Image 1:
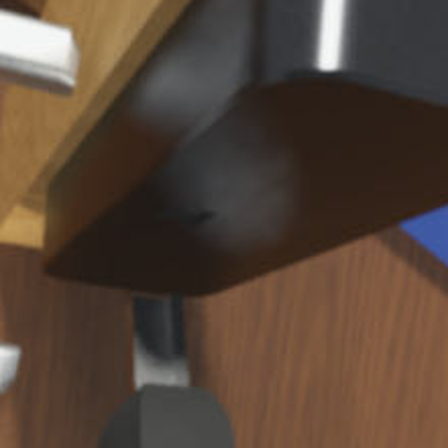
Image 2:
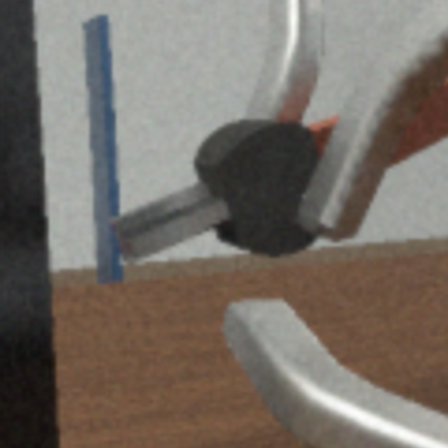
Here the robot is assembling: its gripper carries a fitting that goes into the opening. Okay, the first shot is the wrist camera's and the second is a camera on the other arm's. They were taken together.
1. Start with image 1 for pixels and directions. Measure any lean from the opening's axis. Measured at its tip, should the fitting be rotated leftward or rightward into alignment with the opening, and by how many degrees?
Rightward, 7°

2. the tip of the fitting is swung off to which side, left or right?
left

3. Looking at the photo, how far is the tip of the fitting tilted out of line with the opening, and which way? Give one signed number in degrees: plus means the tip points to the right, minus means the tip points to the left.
-7°

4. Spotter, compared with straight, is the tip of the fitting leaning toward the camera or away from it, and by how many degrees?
Away from the camera, 16°

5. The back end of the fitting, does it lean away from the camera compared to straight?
No

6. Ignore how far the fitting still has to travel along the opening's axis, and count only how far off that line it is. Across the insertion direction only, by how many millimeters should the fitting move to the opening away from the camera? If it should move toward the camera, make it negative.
-1.5 mm

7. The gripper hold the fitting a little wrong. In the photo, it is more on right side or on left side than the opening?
Left side

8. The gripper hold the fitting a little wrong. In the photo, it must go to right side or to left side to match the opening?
Right side
